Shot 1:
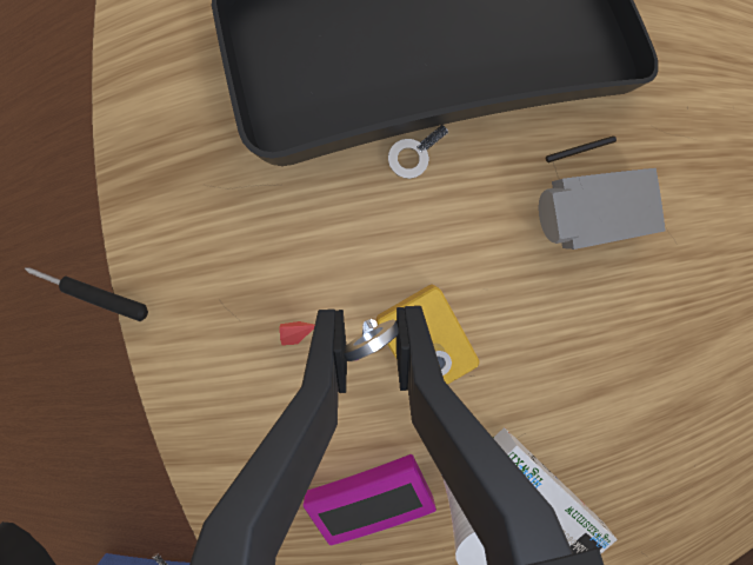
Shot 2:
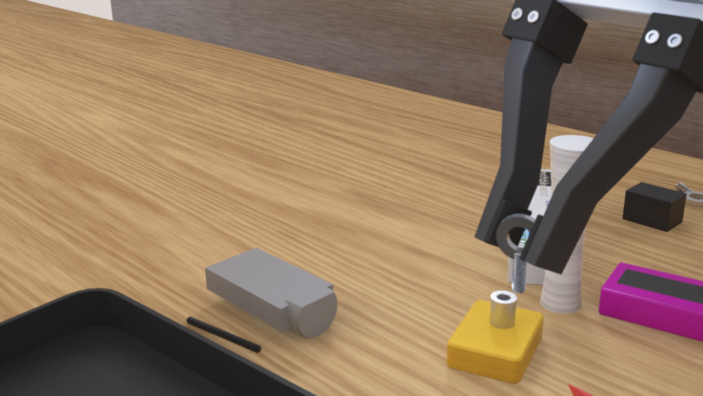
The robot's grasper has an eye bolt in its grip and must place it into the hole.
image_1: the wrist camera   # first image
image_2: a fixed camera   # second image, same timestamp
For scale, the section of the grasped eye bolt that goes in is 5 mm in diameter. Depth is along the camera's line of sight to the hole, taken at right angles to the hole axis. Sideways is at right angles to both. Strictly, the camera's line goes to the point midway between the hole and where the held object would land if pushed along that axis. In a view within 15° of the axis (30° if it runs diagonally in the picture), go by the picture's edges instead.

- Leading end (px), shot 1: (370, 326)
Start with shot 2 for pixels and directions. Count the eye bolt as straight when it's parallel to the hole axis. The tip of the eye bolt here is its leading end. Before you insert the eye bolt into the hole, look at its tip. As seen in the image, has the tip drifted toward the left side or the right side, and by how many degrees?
The right side, 1.7 degrees
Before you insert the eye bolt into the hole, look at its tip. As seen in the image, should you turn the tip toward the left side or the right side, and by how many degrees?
The left side, 1.7 degrees
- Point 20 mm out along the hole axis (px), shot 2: (506, 253)
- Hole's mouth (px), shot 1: (438, 363)
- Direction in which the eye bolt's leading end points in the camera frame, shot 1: [-0.01, -0.07, 1.00]
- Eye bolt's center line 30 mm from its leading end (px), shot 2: (521, 216)
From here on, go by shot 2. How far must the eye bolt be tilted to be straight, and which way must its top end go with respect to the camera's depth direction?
1.7 degrees, top end away from the camera
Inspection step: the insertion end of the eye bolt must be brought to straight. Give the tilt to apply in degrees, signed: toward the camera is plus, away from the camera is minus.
1.7°
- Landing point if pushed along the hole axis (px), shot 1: (369, 314)
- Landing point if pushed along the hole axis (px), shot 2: (515, 341)
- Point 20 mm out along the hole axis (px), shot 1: (447, 381)
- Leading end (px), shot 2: (518, 290)
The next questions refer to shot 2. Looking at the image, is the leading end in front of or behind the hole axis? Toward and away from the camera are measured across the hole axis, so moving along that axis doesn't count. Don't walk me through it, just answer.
In front
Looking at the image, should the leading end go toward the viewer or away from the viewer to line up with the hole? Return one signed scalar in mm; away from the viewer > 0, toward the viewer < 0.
+33.7
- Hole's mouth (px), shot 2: (503, 296)
